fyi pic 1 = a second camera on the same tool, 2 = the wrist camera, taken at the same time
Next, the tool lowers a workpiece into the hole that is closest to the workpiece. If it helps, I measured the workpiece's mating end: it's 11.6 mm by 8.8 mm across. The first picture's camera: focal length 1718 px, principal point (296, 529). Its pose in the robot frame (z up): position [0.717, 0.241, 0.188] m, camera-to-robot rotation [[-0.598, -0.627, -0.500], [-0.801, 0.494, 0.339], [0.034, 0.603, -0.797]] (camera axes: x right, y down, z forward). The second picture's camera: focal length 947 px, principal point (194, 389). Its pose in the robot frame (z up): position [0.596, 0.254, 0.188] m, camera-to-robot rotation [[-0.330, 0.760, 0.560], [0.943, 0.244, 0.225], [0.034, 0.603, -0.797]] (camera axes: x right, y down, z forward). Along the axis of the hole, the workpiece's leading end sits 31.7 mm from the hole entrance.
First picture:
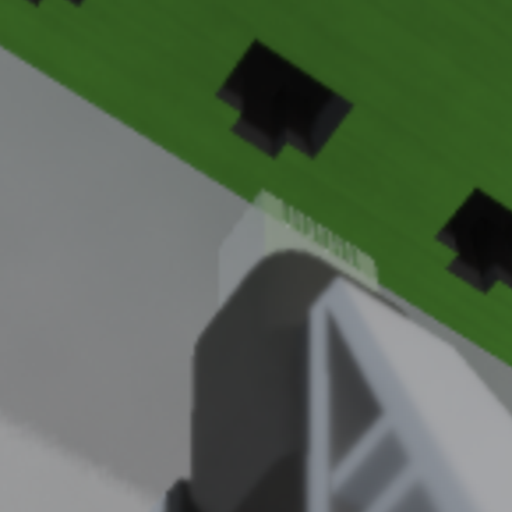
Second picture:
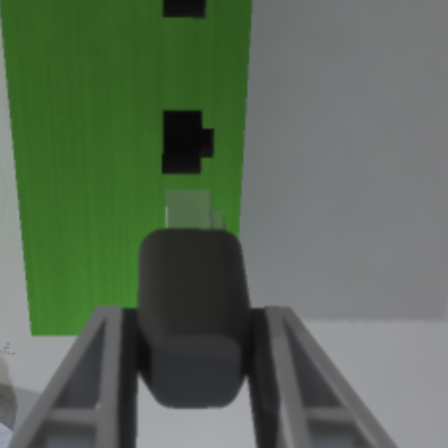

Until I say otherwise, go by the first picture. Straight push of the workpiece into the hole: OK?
Yes. It's lined up and straight, so guide it straight in.
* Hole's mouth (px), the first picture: (284, 100)
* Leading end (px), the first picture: (296, 252)
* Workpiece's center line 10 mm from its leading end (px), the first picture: (301, 312)
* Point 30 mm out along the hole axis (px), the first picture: (294, 242)
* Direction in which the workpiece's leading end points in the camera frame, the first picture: [-0.03, -0.60, 0.80]
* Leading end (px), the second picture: (187, 223)
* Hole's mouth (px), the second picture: (182, 142)
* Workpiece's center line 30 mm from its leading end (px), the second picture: (193, 332)
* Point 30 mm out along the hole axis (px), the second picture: (186, 219)
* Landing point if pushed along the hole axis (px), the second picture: (182, 142)
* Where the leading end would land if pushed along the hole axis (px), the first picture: (285, 101)
